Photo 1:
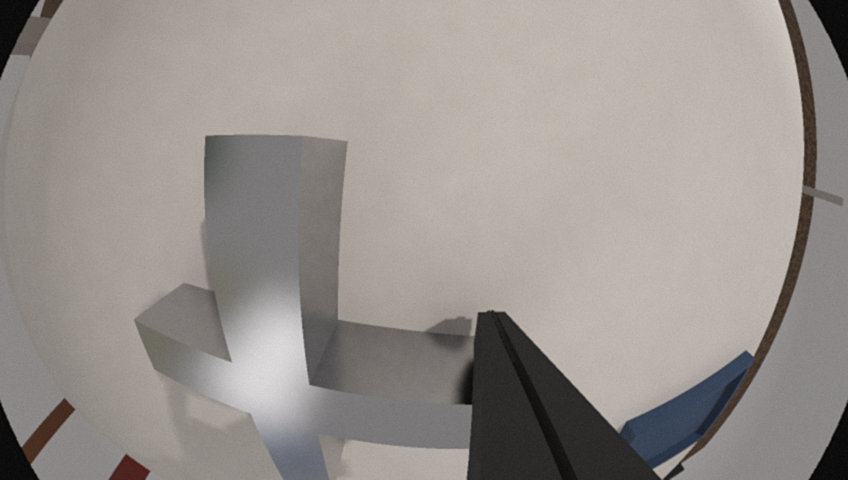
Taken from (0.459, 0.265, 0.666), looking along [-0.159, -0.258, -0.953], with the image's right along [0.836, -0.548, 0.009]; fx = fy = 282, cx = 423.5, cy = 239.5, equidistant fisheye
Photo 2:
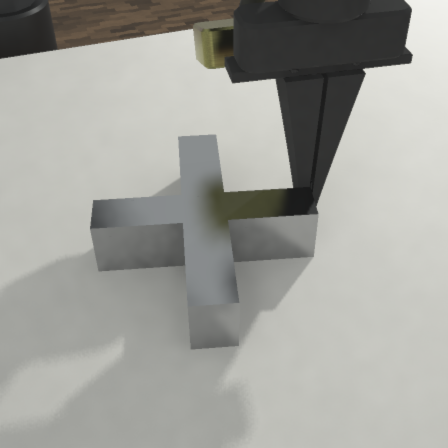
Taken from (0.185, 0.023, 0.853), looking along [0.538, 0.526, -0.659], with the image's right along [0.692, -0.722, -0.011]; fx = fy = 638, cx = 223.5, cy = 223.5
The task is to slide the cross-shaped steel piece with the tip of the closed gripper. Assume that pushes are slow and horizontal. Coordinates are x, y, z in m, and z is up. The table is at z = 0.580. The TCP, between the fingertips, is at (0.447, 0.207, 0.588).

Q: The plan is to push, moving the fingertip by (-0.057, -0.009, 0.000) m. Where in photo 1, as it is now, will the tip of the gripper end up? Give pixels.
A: (372, 400)

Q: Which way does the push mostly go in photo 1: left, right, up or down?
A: left

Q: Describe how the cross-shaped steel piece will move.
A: It slides, and turns clockwise by about 35° (seen from above).
